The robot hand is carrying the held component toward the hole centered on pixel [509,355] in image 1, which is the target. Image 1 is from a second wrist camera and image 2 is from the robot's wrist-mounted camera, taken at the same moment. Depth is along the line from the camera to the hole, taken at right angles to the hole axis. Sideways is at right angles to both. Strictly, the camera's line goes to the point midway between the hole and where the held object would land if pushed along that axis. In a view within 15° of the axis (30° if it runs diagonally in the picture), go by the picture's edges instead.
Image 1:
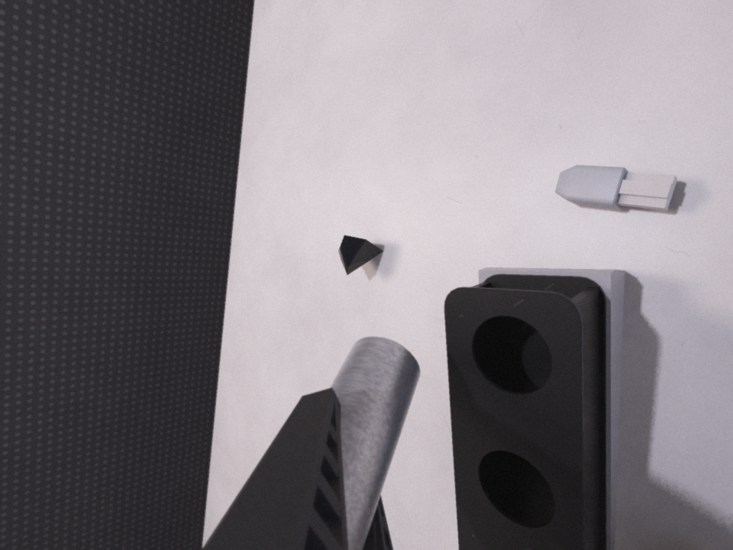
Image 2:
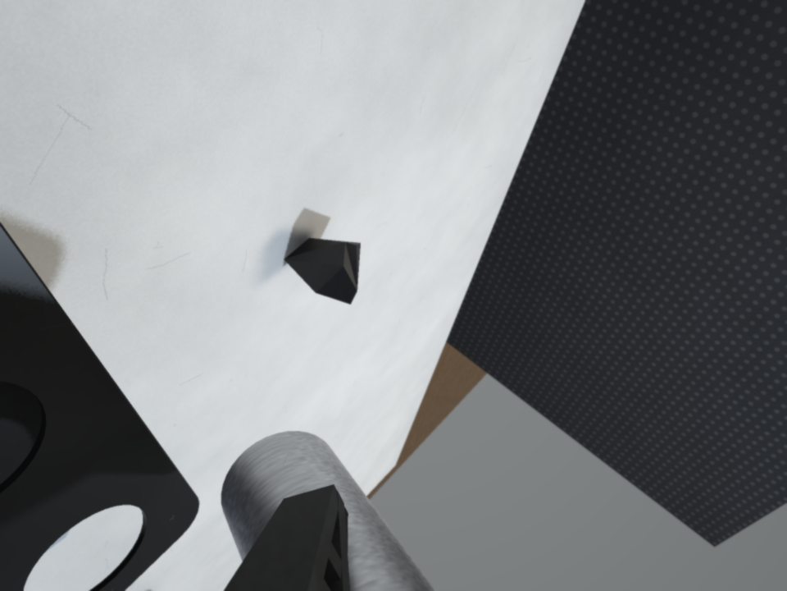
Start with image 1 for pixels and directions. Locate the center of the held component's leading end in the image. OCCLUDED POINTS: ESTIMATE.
(386, 359)
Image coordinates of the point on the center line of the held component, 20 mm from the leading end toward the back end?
(366, 403)
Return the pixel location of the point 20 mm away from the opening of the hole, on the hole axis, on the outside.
(481, 375)
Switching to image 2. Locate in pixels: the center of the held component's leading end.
(278, 480)
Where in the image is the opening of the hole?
(89, 559)
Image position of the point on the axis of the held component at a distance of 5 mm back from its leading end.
(285, 492)
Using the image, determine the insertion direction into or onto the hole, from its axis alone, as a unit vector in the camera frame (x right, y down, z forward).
[-0.76, -0.47, 0.45]
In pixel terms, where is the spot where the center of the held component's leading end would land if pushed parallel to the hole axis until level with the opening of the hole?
(223, 430)
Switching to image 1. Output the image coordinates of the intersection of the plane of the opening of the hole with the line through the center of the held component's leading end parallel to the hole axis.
(417, 344)
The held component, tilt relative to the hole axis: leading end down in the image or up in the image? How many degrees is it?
30.1° up
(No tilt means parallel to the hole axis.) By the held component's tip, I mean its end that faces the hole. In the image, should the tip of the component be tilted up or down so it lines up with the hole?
down
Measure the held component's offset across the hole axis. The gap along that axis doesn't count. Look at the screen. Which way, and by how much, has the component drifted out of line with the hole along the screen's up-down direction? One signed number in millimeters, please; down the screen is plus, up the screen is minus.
-20 mm
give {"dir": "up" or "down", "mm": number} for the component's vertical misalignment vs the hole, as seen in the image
{"dir": "up", "mm": 20}
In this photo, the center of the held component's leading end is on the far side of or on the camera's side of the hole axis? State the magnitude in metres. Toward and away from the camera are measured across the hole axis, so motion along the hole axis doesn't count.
0.033 m to the far side
